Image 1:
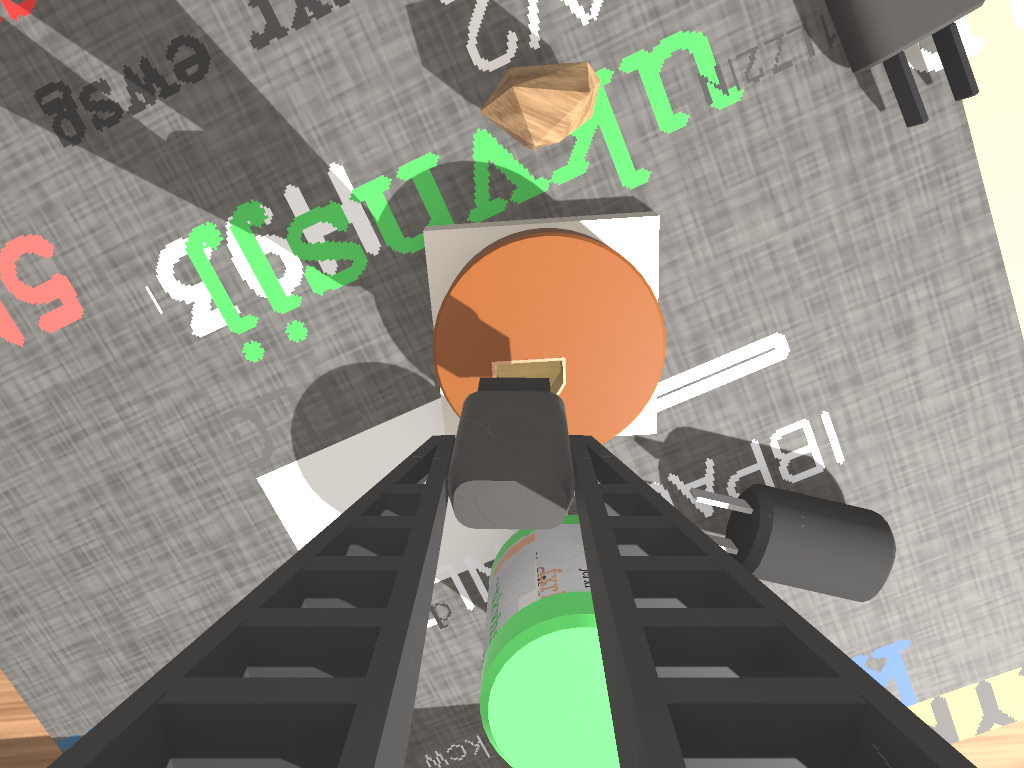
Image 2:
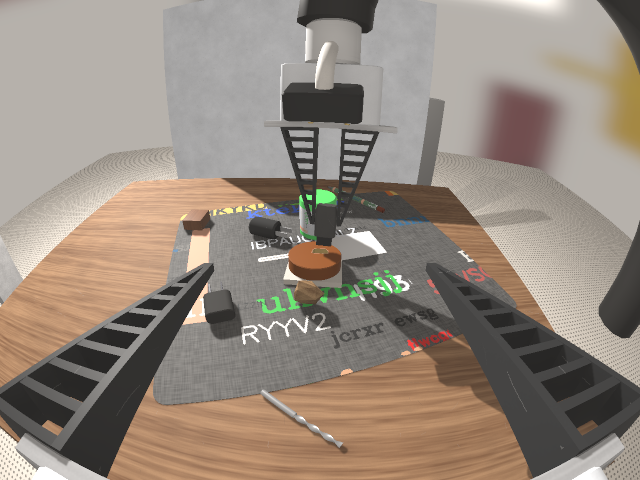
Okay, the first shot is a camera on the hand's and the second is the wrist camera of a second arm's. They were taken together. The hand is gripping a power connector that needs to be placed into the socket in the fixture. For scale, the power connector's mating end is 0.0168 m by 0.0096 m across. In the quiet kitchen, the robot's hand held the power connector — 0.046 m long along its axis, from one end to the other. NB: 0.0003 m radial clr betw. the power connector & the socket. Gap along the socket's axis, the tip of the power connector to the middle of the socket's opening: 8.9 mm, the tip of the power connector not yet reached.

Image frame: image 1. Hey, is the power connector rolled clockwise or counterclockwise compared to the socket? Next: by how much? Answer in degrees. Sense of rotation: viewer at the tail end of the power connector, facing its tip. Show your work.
Across its tip, its midline runs from (480, 394) to (548, 395)
Matched to the socket, that would run from (480, 396) to (548, 393)
So it's rolled about 4° clockwise
Final answer: clockwise, 4 deg
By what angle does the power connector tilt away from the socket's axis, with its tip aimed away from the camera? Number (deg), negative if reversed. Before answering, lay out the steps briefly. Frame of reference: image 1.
If it were straight, the power connector would be seen about 20° from end-on
It's seen about 25° from end-on
Its tail end leans 25 - 20 = 5° away from the camera, so its tip points towards the camera
Final answer: -5
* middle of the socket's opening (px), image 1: (529, 381)
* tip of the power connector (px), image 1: (514, 395)
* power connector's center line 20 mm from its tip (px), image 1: (513, 434)
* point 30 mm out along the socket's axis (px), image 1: (533, 425)
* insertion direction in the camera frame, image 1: [0.00, -0.32, 0.95]
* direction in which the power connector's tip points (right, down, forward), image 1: [0.02, -0.41, 0.91]
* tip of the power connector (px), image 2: (324, 244)
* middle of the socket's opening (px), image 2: (320, 251)
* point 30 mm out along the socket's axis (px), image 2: (321, 227)
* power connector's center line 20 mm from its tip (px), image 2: (325, 227)
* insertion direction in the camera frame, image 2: [-0.03, 0.88, 0.47]
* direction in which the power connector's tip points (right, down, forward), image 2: [-0.06, 0.92, 0.38]
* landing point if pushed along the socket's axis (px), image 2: (323, 251)
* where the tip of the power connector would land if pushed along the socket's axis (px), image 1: (514, 383)
